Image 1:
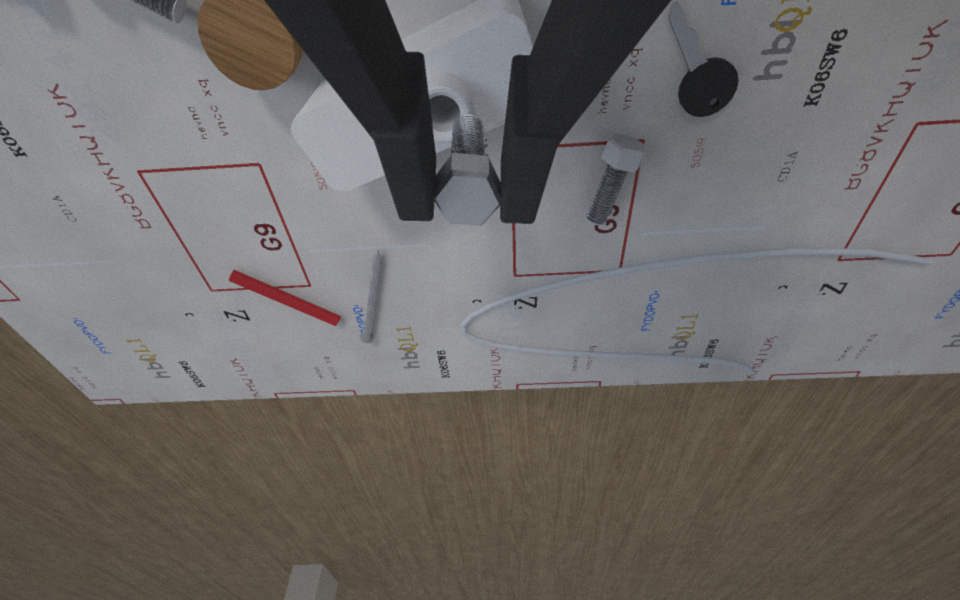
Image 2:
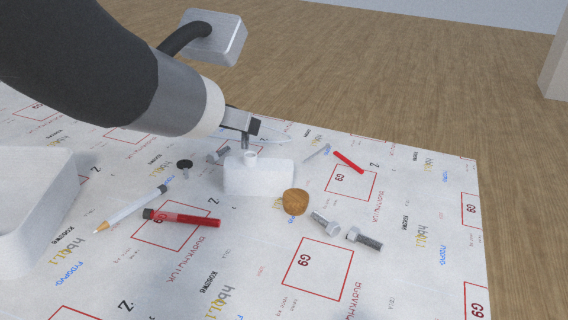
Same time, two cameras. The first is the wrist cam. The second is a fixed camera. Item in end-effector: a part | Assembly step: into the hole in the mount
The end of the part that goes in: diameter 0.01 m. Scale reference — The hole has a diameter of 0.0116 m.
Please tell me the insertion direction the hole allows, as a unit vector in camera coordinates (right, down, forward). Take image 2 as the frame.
[-0.07, 0.86, 0.51]
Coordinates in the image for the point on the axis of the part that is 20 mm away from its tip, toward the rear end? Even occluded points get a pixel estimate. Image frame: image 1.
(467, 162)
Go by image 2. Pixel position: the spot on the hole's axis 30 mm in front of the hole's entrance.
(250, 132)
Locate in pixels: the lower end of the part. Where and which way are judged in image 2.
(244, 148)
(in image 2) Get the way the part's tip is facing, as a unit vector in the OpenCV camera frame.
[-0.07, 0.88, 0.47]
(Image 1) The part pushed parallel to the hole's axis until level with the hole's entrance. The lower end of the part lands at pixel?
(468, 121)
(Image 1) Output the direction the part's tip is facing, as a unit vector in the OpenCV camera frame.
[-0.01, -0.72, 0.70]
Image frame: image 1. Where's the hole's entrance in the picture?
(442, 116)
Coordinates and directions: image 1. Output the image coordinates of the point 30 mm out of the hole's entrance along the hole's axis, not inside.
(434, 160)
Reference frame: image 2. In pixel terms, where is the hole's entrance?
(250, 154)
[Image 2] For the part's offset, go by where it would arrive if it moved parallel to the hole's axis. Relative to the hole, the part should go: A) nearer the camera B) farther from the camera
A
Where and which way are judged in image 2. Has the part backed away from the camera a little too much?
Yes
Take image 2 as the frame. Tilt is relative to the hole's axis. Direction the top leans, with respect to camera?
Away from the camera.
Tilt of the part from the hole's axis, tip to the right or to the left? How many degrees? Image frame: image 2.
1° left
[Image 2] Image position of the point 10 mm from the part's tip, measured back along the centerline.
(245, 140)
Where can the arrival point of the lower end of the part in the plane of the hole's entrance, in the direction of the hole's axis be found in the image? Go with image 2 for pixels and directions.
(244, 151)
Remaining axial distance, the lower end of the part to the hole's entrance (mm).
5.2 mm
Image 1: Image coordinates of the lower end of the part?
(468, 128)
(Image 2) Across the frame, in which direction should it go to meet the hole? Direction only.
right
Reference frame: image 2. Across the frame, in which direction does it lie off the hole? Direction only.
left
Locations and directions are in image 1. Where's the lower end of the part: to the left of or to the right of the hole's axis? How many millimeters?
8.5 mm right
